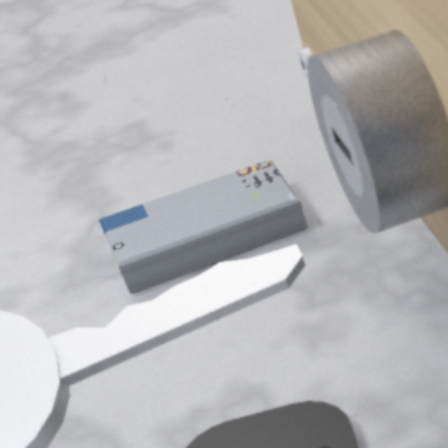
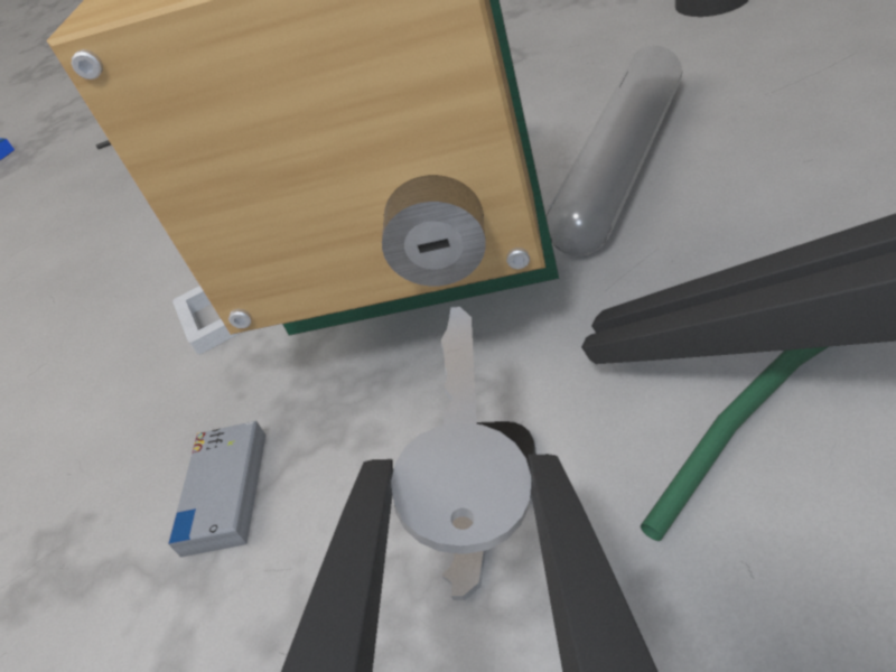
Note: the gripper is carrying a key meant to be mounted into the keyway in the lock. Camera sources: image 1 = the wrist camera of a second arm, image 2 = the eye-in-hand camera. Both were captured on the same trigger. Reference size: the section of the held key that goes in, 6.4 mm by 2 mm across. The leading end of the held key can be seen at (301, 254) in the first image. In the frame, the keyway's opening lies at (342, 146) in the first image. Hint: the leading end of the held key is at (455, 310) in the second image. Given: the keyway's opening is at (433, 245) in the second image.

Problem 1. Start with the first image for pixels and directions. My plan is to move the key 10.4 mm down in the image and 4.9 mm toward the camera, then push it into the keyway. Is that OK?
Not yet. That move goes the wrong way. Swing the key's tail end 4° up in the image and 4° toward the camera, pivoting on its tip. Roll it 13° counterclockwise, as seen from its tail end. Shift the key 10.4 mm up in the image and 4.9 mm toward the camera. Then guide it straight in.
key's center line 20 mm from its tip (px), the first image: (143, 324)
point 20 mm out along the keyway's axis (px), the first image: (176, 202)
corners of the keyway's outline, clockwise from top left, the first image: (331, 125), (350, 151), (354, 167), (335, 142)
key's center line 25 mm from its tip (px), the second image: (458, 406)
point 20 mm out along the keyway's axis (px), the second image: (433, 308)
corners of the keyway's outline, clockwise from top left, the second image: (416, 244), (447, 238), (450, 246), (419, 253)
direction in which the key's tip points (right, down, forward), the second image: [-0.03, -0.75, 0.67]
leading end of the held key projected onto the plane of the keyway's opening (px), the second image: (454, 285)
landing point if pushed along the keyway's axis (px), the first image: (366, 231)

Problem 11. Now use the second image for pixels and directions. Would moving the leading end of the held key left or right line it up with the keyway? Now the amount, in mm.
4.4 mm left

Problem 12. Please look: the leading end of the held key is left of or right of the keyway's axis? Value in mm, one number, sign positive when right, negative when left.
+4.4
